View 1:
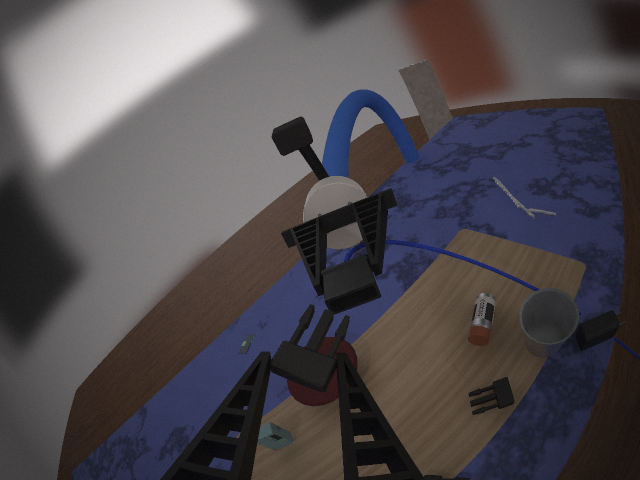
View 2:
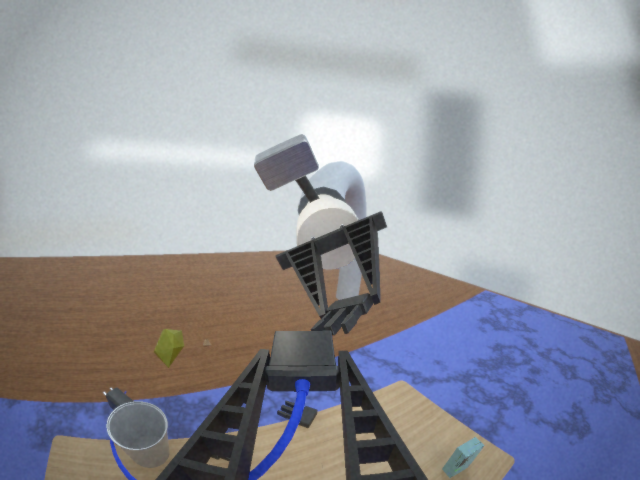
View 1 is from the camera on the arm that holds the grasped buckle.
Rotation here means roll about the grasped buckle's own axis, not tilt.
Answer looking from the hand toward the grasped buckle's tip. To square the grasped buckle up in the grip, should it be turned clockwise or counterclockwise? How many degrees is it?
Clockwise, 2°
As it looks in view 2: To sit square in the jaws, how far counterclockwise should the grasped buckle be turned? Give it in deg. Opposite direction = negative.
+2
